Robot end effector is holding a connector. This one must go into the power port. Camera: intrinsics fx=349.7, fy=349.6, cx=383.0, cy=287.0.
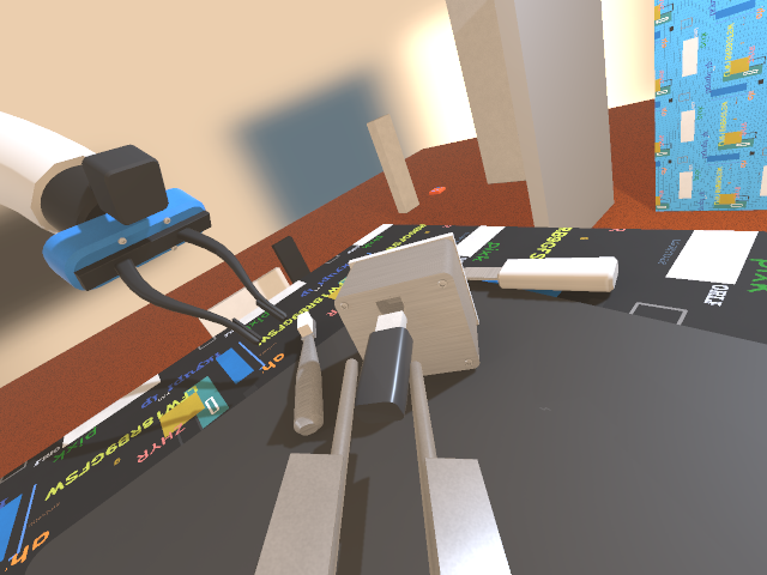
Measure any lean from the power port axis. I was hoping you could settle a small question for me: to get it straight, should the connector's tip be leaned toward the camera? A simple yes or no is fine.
No

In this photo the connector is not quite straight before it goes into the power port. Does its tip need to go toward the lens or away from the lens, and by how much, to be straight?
Away from the lens, 6.1°

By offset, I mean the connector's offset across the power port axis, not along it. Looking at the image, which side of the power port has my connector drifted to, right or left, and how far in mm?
Right, 3.0 mm

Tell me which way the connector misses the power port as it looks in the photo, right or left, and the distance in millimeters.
Right, 3.0 millimeters

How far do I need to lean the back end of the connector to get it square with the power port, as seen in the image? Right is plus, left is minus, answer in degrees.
-2.8°
